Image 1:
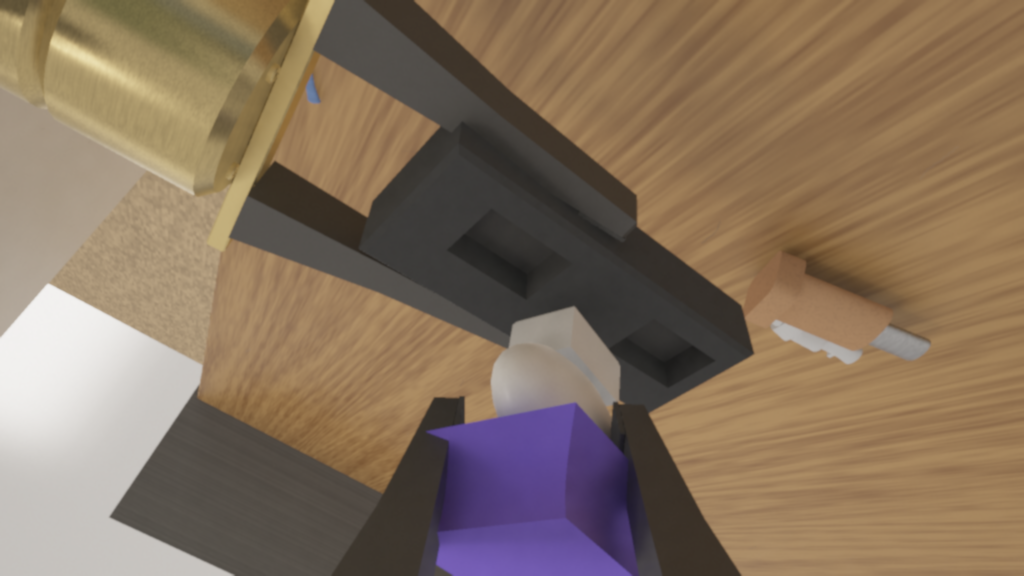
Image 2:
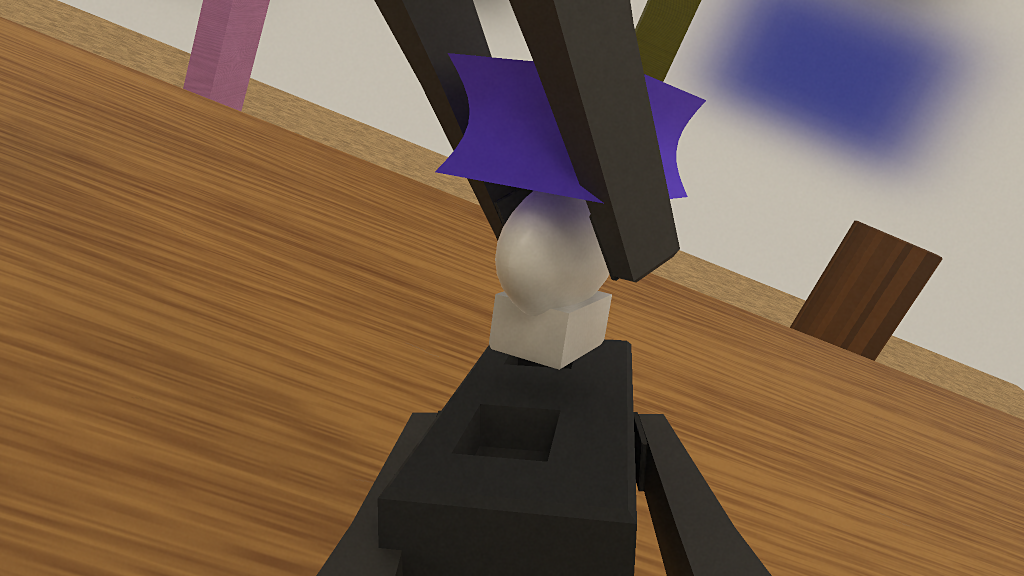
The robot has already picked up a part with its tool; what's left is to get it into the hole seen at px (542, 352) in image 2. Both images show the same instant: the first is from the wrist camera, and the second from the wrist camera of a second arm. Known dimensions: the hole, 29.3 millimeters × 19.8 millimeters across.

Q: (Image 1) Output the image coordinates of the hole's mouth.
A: (661, 355)
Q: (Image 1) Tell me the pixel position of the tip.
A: (568, 342)
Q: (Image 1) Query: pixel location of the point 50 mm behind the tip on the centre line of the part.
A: (550, 509)
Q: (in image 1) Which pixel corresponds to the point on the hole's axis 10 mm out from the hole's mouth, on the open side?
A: (665, 380)
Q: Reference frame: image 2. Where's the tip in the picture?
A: (548, 346)
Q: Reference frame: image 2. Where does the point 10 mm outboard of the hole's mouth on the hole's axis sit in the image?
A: (543, 321)
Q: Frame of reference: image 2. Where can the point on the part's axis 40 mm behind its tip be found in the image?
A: (572, 191)
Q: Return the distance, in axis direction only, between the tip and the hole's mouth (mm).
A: 12.2 mm
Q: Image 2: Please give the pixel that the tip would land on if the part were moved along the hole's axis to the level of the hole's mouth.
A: (547, 392)
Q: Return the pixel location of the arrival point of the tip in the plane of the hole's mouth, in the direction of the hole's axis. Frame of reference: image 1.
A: (567, 311)
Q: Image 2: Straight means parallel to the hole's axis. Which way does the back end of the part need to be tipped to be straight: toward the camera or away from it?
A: The back end needs to be tipped away from the camera.
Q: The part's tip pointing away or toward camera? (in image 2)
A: away
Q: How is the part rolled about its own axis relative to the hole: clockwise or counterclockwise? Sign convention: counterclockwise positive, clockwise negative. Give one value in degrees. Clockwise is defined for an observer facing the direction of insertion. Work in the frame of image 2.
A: -19
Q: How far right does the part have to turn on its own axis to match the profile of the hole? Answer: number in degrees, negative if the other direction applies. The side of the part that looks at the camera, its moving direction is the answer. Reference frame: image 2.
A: 19
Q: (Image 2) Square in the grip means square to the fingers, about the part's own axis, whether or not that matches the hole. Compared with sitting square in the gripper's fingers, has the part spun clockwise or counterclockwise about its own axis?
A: Counterclockwise
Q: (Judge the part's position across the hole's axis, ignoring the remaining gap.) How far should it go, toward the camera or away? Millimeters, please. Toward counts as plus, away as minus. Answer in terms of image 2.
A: -36.5 mm
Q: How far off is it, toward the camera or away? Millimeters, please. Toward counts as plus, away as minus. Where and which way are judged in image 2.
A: +36.5 mm
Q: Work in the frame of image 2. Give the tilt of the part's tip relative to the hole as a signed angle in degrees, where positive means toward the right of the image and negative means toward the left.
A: -7°
